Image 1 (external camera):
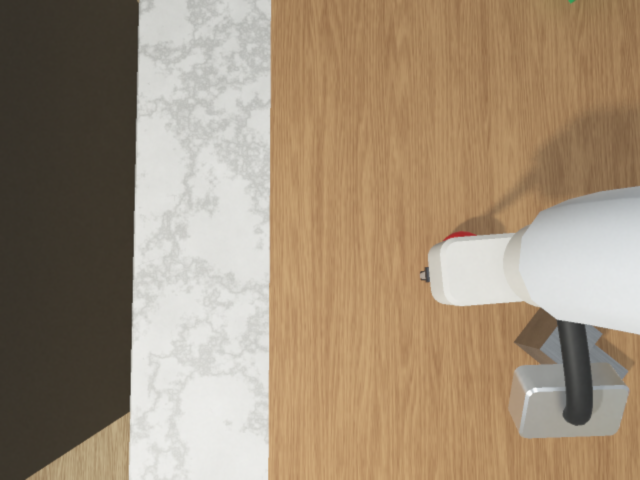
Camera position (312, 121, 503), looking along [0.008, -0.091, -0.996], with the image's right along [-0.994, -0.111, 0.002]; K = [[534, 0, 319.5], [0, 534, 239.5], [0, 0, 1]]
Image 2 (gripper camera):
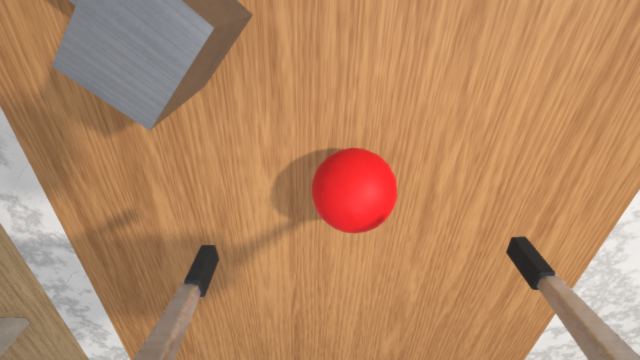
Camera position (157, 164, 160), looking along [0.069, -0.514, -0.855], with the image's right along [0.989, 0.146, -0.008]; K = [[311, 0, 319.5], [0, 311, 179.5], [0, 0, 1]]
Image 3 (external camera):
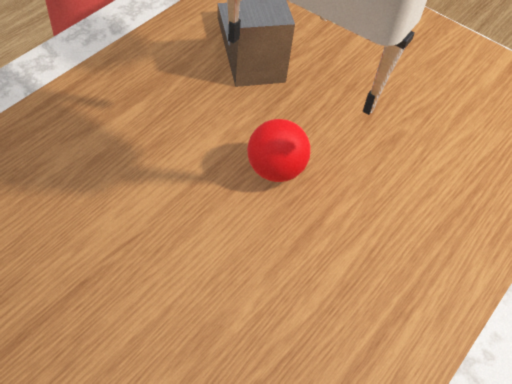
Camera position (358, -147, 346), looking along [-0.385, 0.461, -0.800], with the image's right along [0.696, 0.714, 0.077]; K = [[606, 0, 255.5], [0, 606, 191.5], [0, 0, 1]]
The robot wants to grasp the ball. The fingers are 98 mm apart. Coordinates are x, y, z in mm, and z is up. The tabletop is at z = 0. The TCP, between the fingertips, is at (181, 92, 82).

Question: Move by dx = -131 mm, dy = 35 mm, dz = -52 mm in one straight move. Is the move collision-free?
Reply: No.
